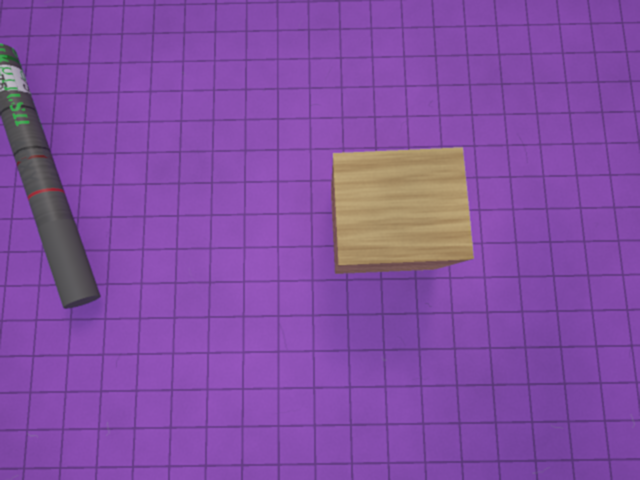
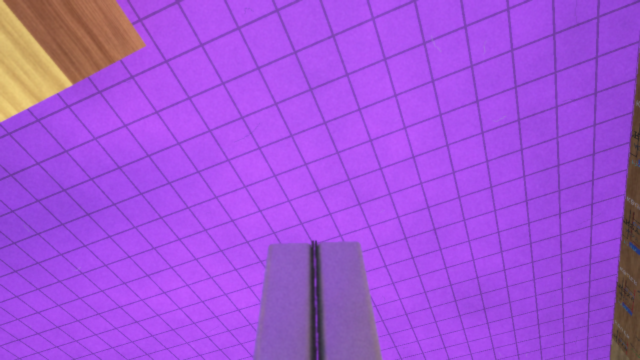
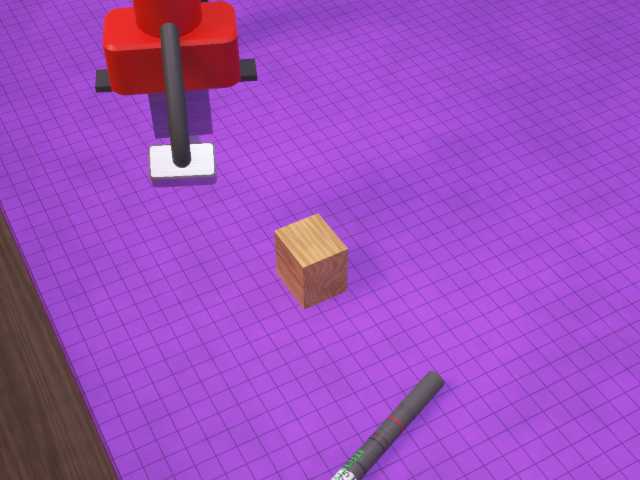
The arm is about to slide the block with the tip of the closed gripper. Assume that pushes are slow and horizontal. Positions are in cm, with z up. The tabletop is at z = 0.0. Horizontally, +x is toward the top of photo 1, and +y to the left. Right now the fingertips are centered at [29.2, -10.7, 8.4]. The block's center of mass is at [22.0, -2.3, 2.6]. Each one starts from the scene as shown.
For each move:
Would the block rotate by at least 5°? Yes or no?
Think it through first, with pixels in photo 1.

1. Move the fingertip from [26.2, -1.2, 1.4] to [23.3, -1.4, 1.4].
Center of mass: [390, 218]
Path: [361, 139] to [366, 198]
Looking along the push, its line passes 0.8 cm right of the center of mass.
Pushing on the right turns it counterclockwise.
Answer: Yes

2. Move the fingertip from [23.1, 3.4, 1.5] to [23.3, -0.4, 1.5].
Center of mass: [390, 218]
Path: [265, 201] to [344, 197]
Looking along the push, its line passes 1.3 cm left of the center of mass.
Pushing on the left turns it clockwise.
Answer: Yes

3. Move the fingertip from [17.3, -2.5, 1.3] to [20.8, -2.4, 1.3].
Center of mass: [390, 218]
Path: [393, 325] to [388, 250]
The line of the push goes through the center of mass.
That leaves almost no lever to turn it.
Answer: No
